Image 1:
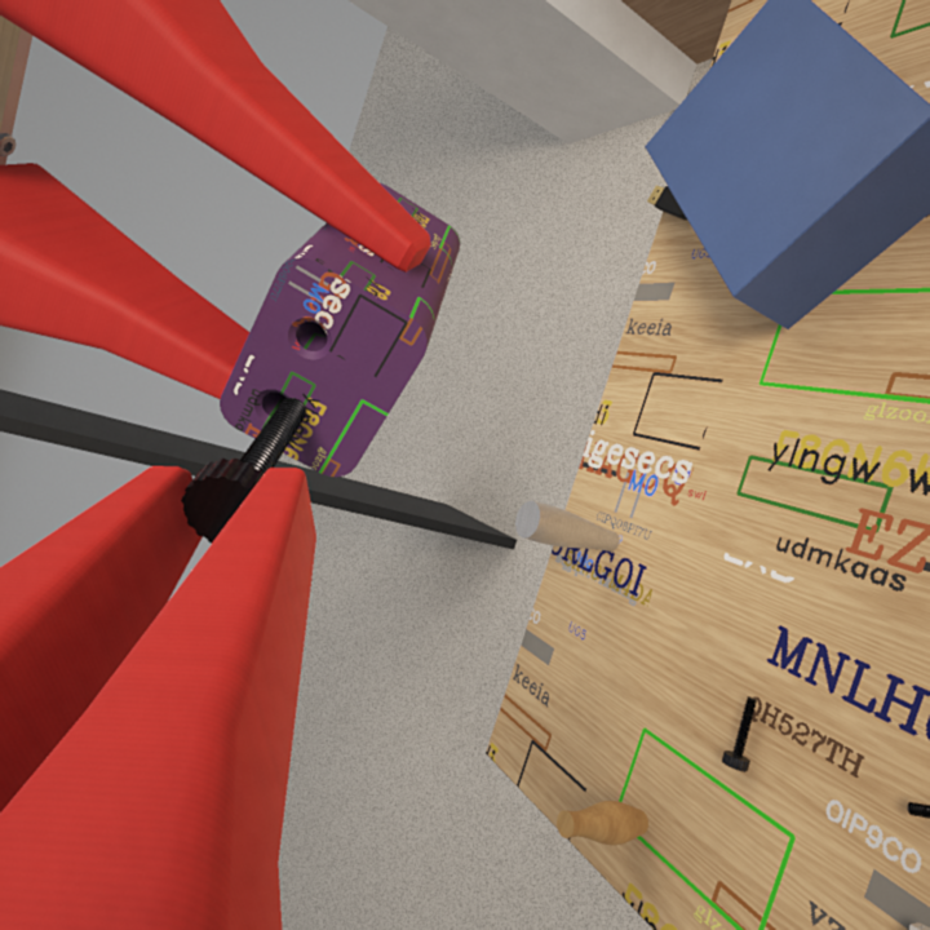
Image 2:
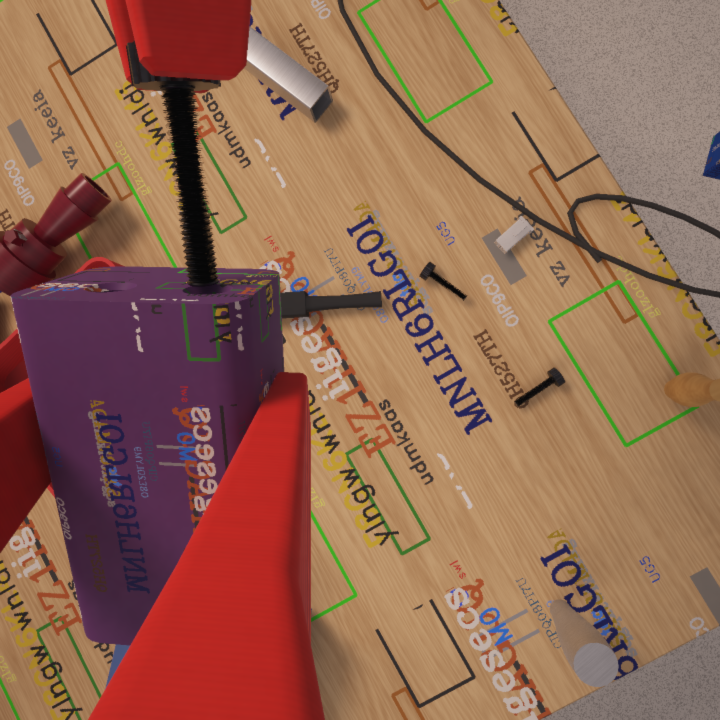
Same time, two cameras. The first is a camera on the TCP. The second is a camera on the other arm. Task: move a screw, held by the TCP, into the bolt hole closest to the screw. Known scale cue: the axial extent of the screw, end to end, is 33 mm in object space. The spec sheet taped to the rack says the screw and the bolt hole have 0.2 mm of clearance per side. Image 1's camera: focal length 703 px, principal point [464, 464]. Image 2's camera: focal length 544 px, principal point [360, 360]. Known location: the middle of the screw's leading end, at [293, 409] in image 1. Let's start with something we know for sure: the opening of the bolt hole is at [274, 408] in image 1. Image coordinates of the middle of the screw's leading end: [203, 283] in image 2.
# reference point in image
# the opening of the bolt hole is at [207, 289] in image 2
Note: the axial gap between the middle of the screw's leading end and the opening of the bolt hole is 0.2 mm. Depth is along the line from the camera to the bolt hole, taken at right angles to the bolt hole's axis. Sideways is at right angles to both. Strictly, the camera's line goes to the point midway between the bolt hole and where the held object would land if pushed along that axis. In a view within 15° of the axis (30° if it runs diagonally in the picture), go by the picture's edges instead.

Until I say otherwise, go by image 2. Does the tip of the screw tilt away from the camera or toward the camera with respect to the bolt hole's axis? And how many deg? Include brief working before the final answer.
If it were straight, the screw would be seen about 79° from end-on
It's seen about 79° from end-on
Its rear end leans 79 - 79 = 0°
Final answer: 0 degrees

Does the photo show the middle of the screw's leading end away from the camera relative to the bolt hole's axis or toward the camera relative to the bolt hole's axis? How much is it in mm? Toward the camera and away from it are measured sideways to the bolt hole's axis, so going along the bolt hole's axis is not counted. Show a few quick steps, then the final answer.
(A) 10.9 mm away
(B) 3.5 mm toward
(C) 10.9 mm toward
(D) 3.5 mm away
Image 2: tip at [203, 283], bolt hole at [207, 289]
Image 1: tip at [293, 409], bolt hole at [274, 408]
Let g be the gap along the axis, d the offset away from image 2's camera, and s the offset to the right in image 2
s ≈ -0.6 mm
In image 2 it looks 0.9 mm out along the axis: 0.98 g + 0.21 d = 0.9
In image 1 it looks 2.8 mm across the axis (right is positive): 0.89 d + 0.46 s = 2.8
Solving: g = 0.2 mm, d = 3.5 mm
Final answer: D

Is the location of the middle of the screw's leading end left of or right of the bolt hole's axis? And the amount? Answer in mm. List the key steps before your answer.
Tip at [203, 283], bolt hole at [207, 289]
Gap along the axis ≈ 0.2 mm
Pushed straight in, it lands at [203, 284]
Its miss has a component of 3.7 px left
Scale that way ≈ 6.61 px/mm
Offset = 3.7 / 6.61 = 0.6 mm
Final answer: Left, 0.6 mm

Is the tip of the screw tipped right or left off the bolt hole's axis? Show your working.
Tip at [203, 283]
20 mm back along its center line: [185, 148]
If it were straight, that would be at [190, 148]
The difference has a component of 4.7 px left
At about 7.11 px/mm, that's 4.7 / 7.11 = 0.7 mm
Its rear end leans asin(0.7 / 20) = 2° that way, so its tip points right
Final answer: Right
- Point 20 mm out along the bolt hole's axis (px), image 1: [234, 467]
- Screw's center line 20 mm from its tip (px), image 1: [256, 465]
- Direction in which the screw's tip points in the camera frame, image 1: [0.08, -0.50, 0.86]
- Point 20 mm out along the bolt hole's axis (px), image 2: [194, 150]
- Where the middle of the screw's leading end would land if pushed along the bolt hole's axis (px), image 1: [294, 408]
